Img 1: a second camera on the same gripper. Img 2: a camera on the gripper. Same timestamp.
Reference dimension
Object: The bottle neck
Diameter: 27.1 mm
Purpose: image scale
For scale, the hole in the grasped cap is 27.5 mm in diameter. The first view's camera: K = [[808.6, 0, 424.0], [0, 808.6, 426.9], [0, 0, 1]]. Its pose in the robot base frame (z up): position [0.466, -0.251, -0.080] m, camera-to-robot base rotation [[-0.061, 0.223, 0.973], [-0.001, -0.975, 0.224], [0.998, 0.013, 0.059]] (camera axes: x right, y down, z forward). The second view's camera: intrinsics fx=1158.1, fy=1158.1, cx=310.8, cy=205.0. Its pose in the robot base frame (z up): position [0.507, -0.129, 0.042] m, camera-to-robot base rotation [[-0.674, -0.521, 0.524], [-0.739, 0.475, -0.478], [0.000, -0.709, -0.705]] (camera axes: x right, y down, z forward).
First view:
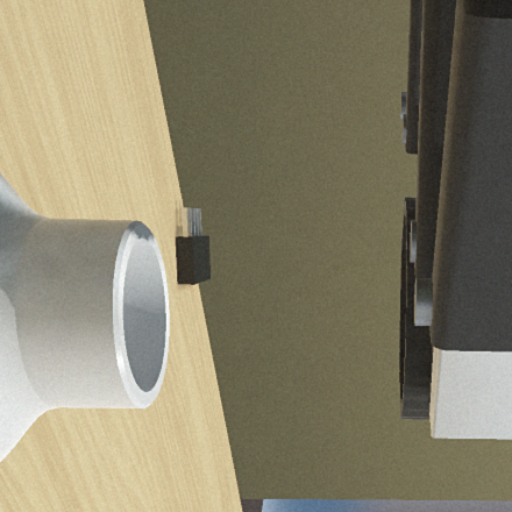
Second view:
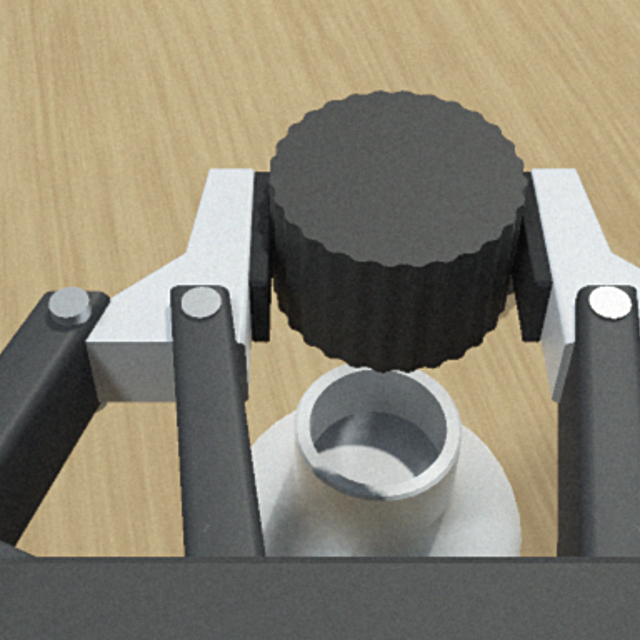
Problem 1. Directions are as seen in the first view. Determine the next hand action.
Shift the grasped cap 1.6 mm down in the image and 0.8 mm farther from the camera. Then guide it straight on.
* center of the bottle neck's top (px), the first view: [146, 316]
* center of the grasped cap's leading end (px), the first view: [402, 310]
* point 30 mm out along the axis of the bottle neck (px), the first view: [352, 320]
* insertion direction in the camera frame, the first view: [-1.00, -0.01, -0.06]
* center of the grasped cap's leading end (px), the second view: [389, 279]
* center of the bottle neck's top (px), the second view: [378, 424]
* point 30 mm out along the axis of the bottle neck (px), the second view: [386, 303]
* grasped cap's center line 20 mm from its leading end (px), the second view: [397, 172]
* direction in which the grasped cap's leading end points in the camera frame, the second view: [0.00, 0.71, 0.70]
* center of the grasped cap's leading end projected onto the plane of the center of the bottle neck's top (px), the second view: [378, 434]
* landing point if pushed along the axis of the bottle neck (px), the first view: [144, 304]
